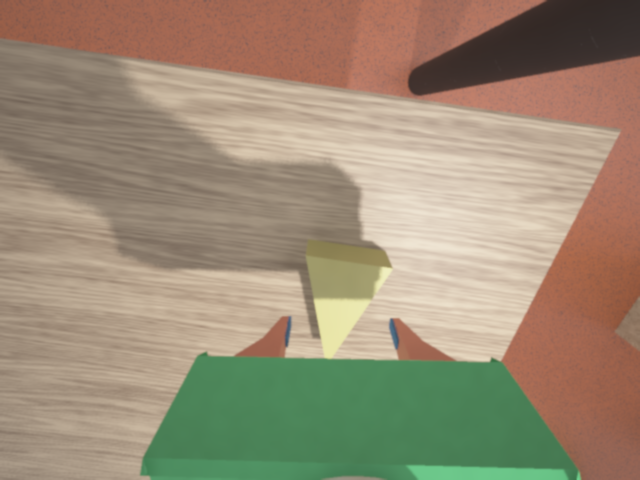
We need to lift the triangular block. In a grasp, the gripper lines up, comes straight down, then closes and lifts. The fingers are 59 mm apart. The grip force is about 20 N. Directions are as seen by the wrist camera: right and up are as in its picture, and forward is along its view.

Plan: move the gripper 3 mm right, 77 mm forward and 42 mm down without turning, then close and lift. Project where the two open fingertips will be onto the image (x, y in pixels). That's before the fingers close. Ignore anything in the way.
[304, 343] and [371, 345]

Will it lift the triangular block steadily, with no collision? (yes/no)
yes

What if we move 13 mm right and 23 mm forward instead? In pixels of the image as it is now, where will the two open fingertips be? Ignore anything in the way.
[313, 311] and [400, 312]

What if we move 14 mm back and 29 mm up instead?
[289, 275] and [395, 276]

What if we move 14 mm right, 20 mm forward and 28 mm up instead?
[315, 271] and [403, 272]

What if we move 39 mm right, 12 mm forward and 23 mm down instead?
[353, 350] and [445, 352]
